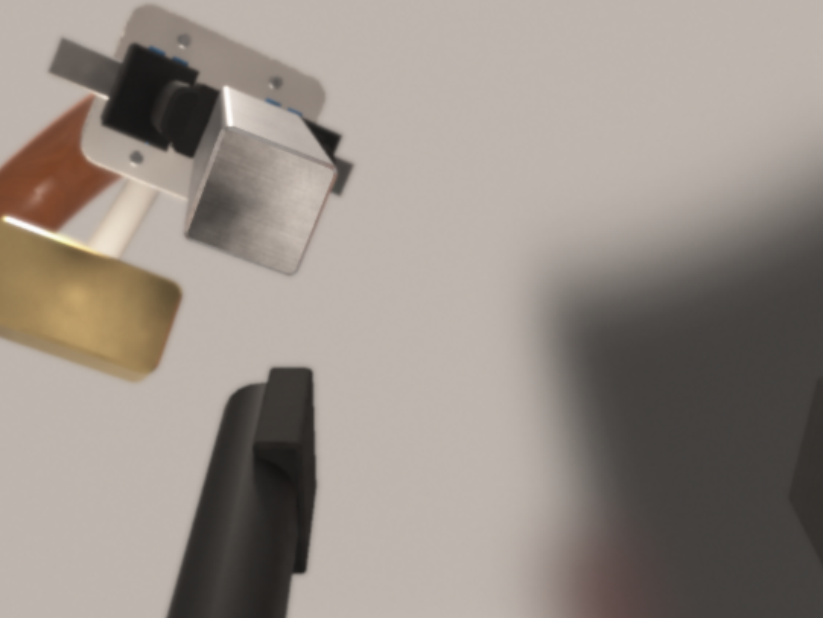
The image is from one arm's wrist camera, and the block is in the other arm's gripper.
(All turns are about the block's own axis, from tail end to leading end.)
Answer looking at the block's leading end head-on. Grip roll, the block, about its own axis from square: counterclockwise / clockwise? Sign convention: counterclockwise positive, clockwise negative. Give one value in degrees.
3
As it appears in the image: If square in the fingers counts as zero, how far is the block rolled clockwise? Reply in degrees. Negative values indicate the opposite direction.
-3
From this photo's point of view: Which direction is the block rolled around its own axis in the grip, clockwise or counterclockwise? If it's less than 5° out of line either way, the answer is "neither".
neither
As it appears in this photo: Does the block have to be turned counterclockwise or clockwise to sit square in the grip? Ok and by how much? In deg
clockwise, 3°
